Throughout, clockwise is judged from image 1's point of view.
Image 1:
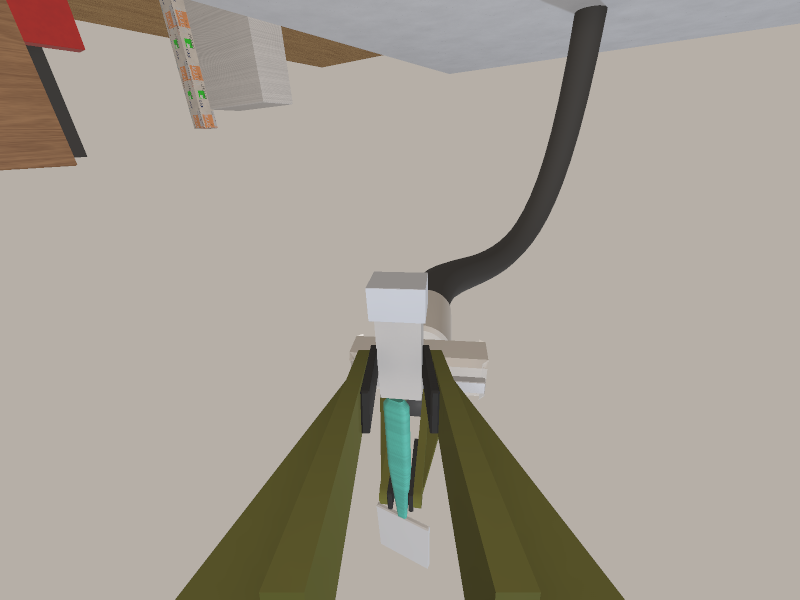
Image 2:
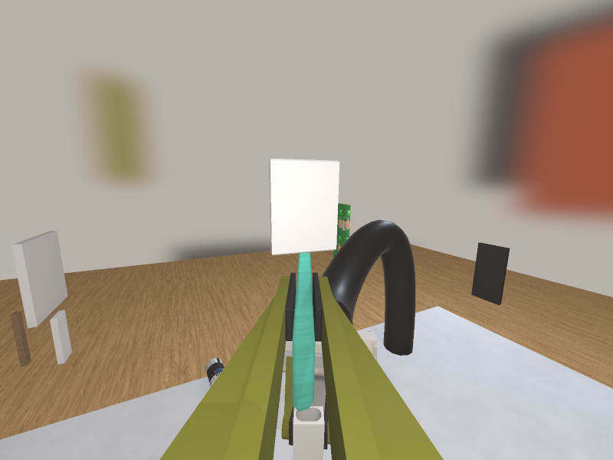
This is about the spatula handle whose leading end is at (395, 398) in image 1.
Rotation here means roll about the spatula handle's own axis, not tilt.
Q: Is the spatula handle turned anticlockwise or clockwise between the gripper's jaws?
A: Clockwise
